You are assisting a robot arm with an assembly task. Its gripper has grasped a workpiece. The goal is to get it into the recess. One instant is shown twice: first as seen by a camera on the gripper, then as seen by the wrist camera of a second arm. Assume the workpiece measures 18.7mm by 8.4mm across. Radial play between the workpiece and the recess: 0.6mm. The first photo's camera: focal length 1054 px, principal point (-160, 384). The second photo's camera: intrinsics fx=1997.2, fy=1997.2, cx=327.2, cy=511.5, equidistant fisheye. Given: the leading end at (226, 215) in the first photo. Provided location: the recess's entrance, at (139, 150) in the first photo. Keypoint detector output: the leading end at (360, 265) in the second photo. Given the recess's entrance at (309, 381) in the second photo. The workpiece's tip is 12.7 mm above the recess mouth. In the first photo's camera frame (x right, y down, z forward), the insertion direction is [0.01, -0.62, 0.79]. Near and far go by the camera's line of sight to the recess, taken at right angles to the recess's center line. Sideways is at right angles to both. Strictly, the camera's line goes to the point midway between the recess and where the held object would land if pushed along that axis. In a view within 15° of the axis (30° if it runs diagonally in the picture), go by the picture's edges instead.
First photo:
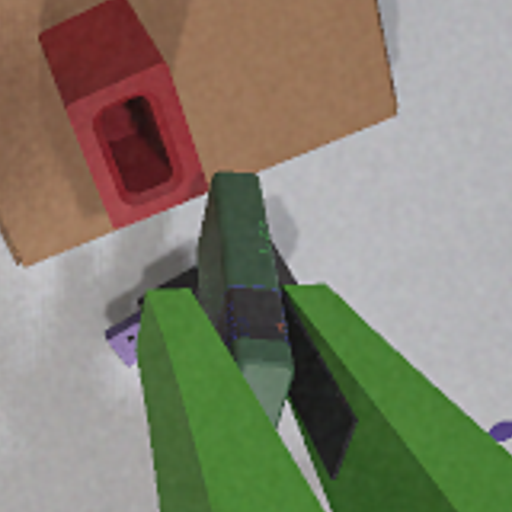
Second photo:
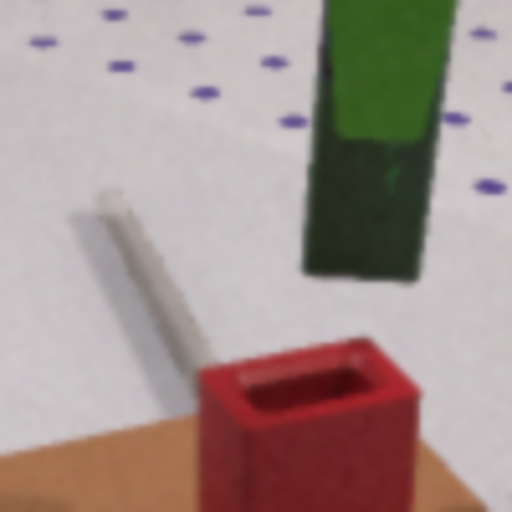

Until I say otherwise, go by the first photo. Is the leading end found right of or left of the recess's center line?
Right

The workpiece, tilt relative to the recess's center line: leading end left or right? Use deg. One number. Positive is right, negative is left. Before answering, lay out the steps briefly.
Leading end at (226, 215)
30 mm back along its center line: (239, 309)
If it were straight, that would be at (277, 305)
The difference has a component of 36.3 px left
At about 6.5 px/mm, that's 36.3 / 6.5 = 5.6 mm
Its tail end leans asin(5.6 / 30) = 11° that way, so its leading end points right
Final answer: +11

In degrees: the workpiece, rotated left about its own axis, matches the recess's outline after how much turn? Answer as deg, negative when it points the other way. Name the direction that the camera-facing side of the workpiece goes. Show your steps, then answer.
Across its leading end, its midline runs from (206, 214) to (247, 217)
Matched to the recess, that would run from (206, 221) to (247, 209)
So it's rolled about 25° right
Final answer: +25

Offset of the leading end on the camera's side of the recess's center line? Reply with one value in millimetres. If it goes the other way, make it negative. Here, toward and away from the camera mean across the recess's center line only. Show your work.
The first photo: leading end at (226, 215), recess at (139, 150)
The second photo: leading end at (360, 265), recess at (309, 381)
Let g be the gap along the axis, d the offset away from the first photo's camera, and s the offset to the right in the first photo
s ≈ 8.5 mm
In the first photo it looks 18.2 mm out along the axis: 0.49 g + 0.87 d - 0.03 s = 18.2
In the second photo it looks 18.4 mm out along the axis: 0.86 g + 0.27 d + 0.42 s = 18.4
Solving: g = 12.9 mm, d = 14.0 mm
Final answer: -14.0
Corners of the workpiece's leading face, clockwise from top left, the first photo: (215, 172), (257, 174), (238, 256), (198, 253)
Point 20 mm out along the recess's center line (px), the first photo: (162, 200)
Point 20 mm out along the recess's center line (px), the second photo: (313, 264)
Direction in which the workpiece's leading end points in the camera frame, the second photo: [-0.08, 0.70, 0.71]
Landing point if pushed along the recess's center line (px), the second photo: (356, 336)
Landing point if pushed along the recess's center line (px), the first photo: (209, 183)
